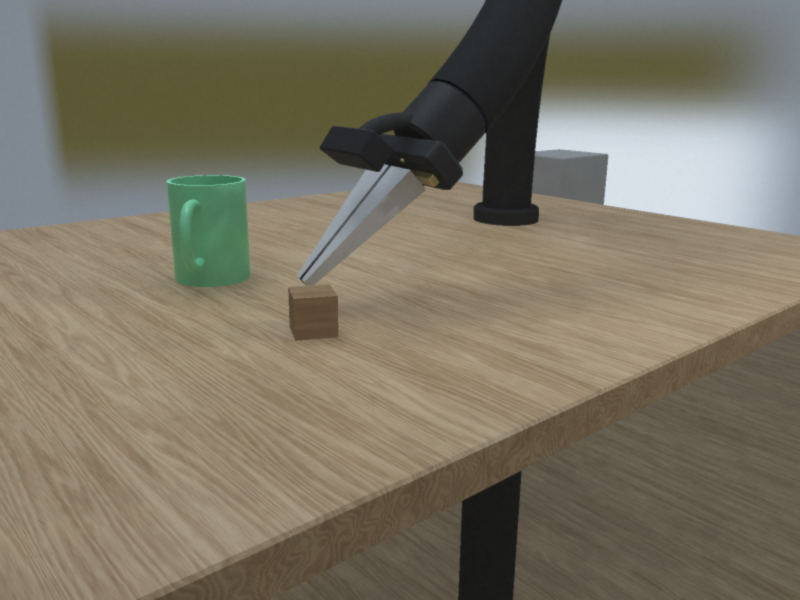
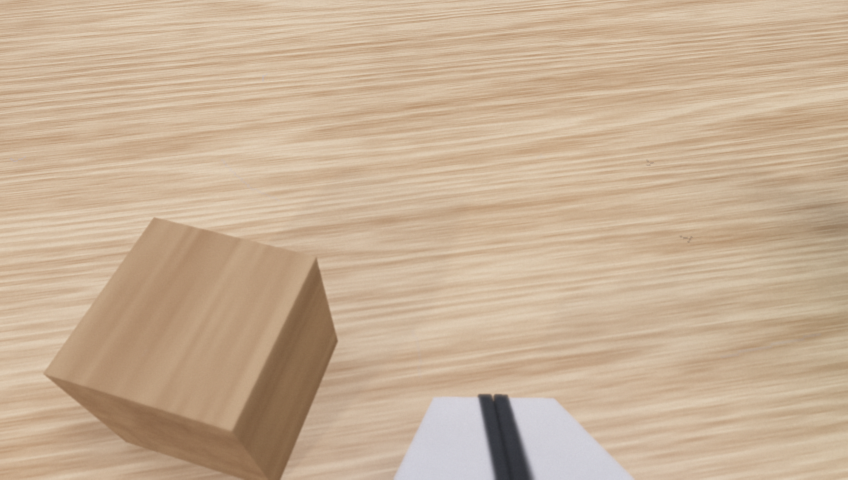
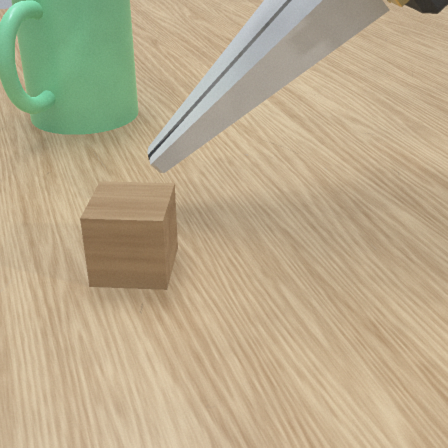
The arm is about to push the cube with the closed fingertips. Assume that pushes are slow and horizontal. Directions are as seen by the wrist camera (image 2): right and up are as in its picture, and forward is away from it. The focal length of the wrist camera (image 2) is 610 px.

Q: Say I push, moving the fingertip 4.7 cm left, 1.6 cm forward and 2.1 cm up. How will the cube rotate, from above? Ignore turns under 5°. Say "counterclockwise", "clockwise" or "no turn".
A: counterclockwise

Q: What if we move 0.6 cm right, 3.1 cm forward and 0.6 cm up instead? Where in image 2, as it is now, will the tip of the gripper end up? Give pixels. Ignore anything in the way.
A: (505, 347)

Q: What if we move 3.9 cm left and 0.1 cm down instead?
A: (251, 419)

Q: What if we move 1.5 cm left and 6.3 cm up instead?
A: (402, 29)
